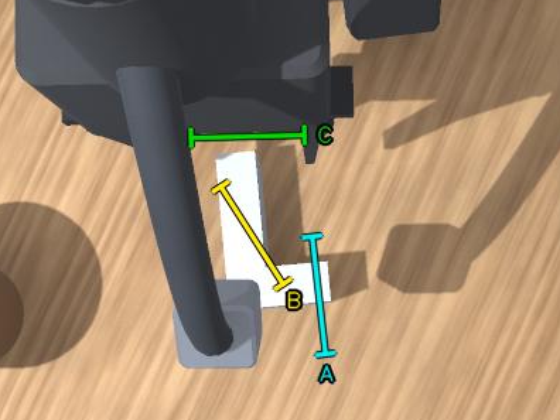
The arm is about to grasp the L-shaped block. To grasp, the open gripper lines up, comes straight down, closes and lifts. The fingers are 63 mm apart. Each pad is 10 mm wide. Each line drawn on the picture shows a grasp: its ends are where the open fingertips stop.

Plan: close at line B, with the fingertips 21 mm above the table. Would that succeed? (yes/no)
no
